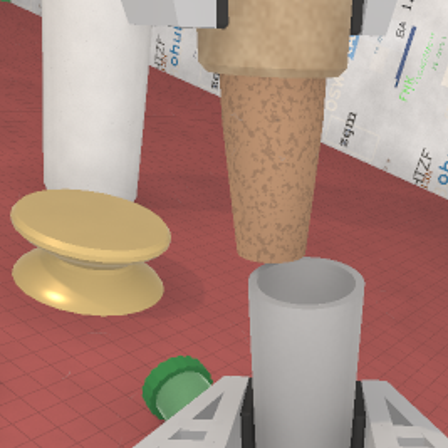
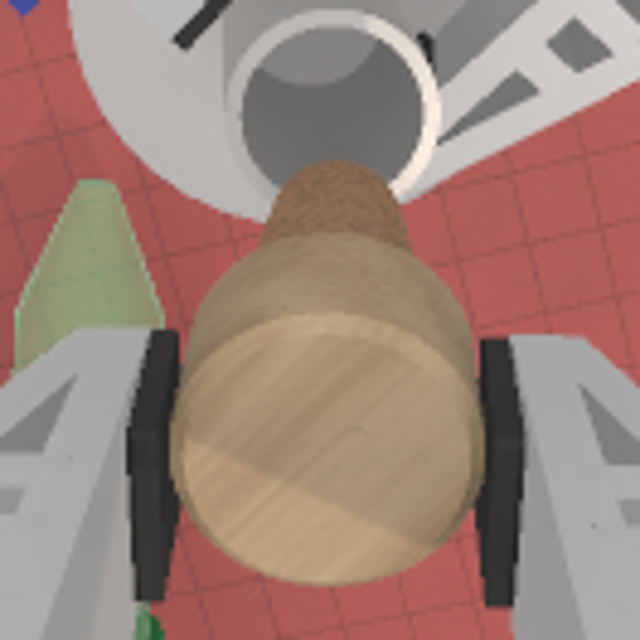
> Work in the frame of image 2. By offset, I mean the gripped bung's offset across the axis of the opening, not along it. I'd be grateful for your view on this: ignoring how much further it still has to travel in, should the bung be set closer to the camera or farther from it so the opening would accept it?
closer
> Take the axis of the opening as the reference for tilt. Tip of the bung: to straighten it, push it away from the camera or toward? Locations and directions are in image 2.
Away
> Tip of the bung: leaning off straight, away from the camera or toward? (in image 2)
Toward
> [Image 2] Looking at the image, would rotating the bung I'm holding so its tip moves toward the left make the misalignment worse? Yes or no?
No
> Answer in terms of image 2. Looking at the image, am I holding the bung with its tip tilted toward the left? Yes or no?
No
